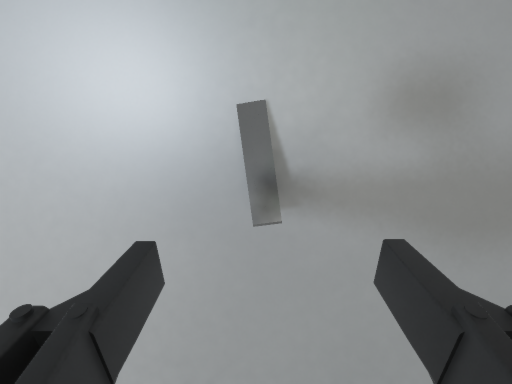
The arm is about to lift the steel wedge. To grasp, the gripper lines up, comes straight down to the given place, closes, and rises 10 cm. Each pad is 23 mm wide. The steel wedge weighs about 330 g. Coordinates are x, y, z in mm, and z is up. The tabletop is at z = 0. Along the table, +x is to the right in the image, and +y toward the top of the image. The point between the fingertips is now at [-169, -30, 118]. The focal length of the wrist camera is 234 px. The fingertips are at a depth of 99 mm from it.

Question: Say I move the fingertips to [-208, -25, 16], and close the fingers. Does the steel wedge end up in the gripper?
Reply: No

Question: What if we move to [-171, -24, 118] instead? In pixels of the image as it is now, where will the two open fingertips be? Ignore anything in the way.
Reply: [155, 253] and [376, 252]

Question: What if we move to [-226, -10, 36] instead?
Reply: [123, 165] and [249, 163]

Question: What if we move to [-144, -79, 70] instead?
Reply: [234, 274] and [367, 273]
